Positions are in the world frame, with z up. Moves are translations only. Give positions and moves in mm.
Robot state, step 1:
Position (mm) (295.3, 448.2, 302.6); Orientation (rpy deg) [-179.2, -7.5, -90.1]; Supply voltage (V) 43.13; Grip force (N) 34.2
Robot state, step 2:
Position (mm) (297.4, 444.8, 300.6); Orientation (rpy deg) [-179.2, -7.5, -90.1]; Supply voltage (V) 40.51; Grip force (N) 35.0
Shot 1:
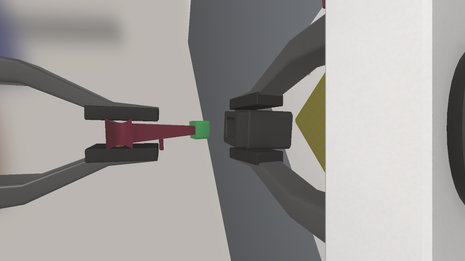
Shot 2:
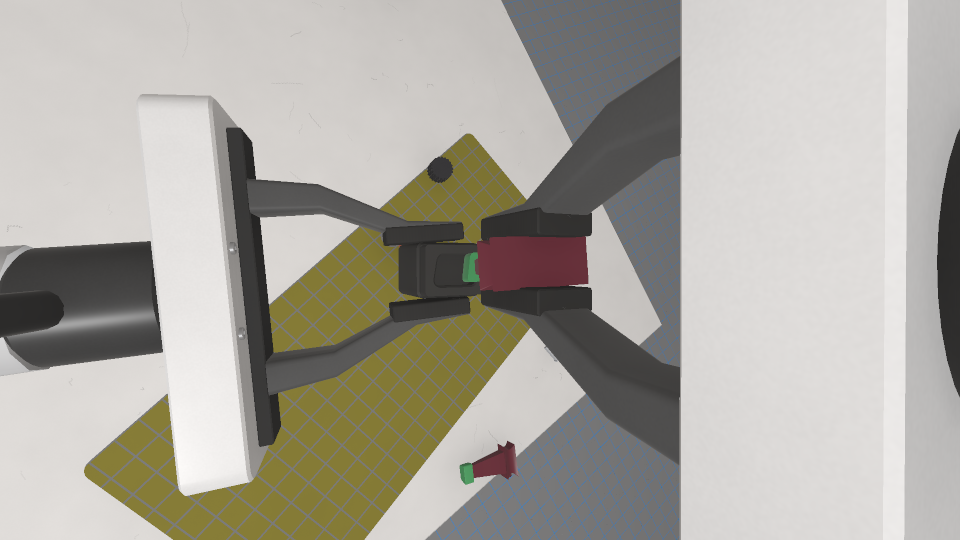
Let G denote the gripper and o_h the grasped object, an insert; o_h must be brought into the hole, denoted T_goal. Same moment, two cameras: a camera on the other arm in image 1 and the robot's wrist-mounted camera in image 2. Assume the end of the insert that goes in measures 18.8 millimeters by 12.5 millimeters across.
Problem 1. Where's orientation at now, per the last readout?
[-179.2, -7.5, -90.1]
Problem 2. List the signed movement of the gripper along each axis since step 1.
(2.1, -3.4, -2.0)
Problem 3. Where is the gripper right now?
(297.4, 444.8, 300.6)
